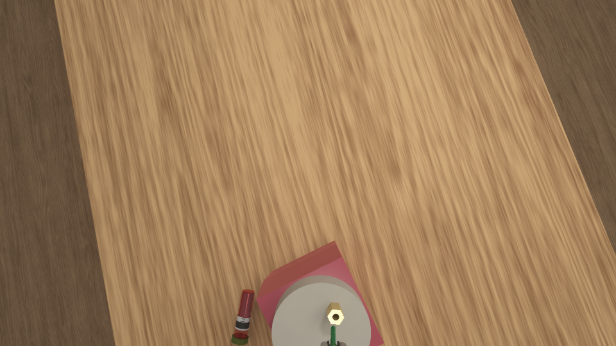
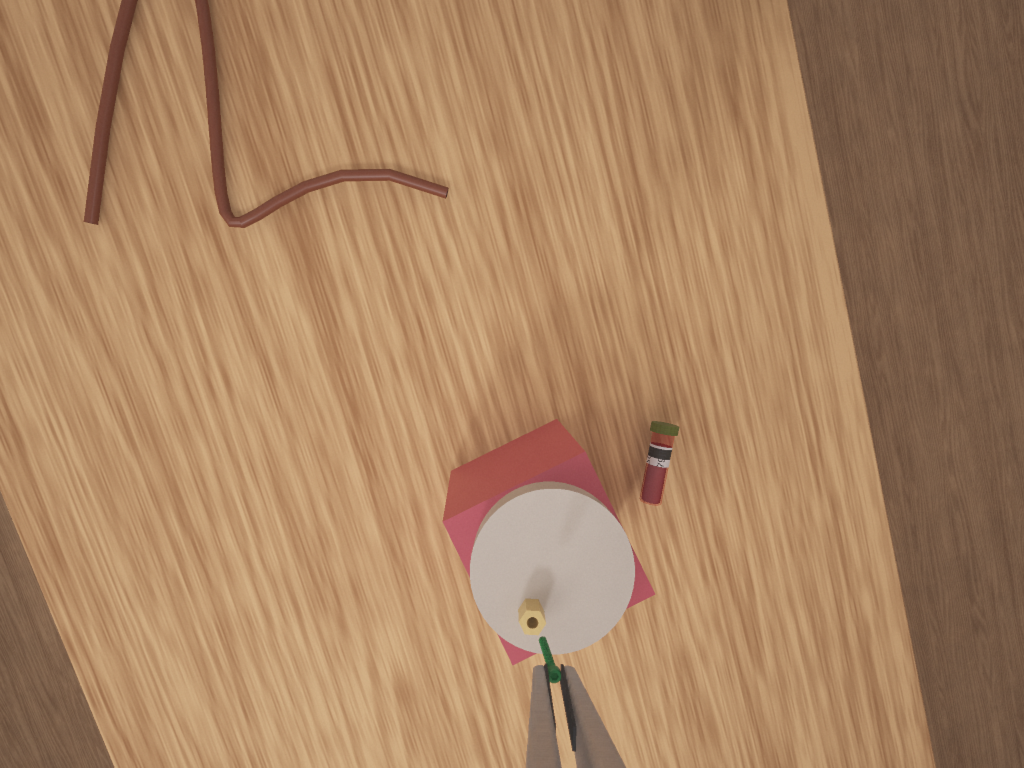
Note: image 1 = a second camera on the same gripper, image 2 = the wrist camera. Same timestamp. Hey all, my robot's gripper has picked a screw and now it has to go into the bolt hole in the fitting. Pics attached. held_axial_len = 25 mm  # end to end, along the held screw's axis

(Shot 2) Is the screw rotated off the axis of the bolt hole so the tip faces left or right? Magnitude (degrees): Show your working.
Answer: Tip at (542, 640)
20 mm back along its center line: (551, 668)
If it were straight, that would be at (546, 668)
The difference has a component of 5.3 px right
At about 3.06 px/mm, that's 5.3 / 3.06 = 1.7 mm
Its back end leans asin(1.7 / 20) = 5° that way, so its tip points left
Answer: 5 degrees left
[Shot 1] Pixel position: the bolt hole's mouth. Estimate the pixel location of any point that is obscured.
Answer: (335, 317)
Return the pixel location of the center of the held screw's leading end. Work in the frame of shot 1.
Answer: (333, 328)
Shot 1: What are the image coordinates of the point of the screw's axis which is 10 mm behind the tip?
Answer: (333, 336)
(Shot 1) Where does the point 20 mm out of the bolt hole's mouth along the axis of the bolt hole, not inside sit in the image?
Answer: (339, 331)
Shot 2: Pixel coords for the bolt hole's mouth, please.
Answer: (532, 622)
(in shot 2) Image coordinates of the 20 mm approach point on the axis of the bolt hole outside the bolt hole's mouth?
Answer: (535, 647)
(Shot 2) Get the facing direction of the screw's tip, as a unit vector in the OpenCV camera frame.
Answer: [-0.10, 0.01, 1.00]
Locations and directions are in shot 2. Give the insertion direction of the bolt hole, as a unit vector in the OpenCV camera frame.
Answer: [-0.01, 0.01, 1.00]
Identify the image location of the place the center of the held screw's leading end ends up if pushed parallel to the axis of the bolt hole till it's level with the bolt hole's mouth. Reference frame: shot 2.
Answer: (540, 622)
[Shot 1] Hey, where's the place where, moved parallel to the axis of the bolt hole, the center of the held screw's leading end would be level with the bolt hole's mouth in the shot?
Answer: (331, 317)
